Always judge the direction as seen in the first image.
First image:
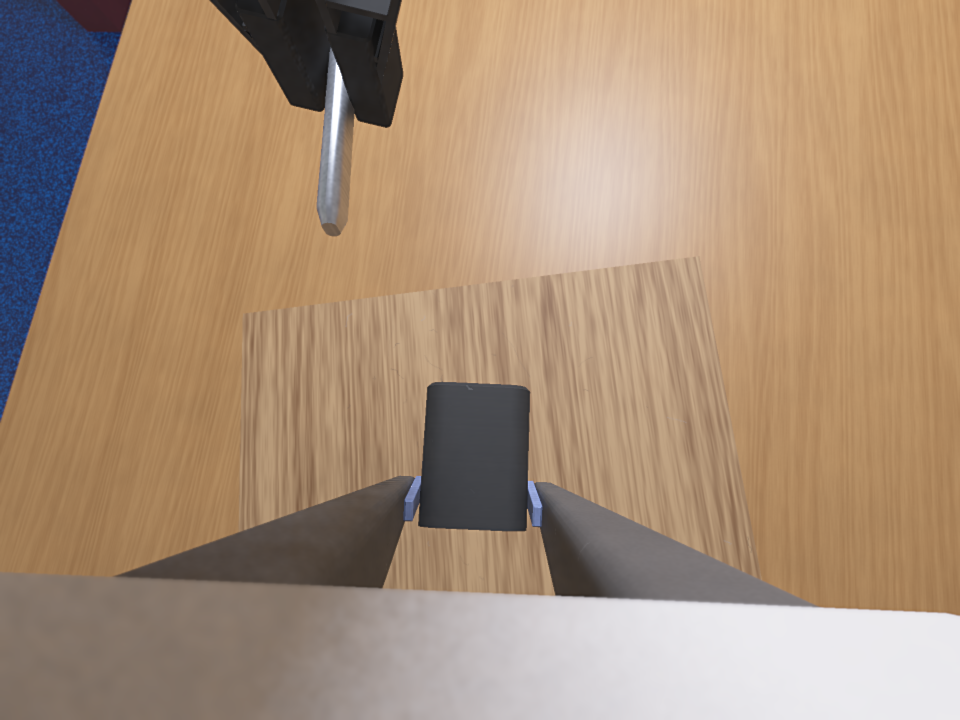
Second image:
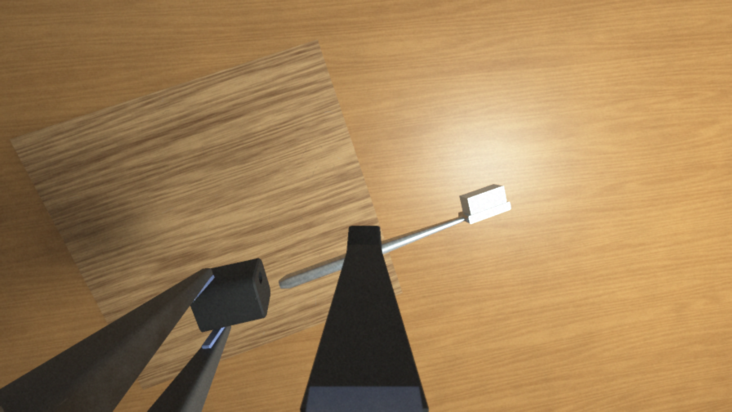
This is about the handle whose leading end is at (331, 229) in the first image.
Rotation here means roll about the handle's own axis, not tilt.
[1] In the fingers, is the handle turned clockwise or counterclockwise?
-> Counterclockwise
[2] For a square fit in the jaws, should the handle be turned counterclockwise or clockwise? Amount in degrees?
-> 11.8° clockwise
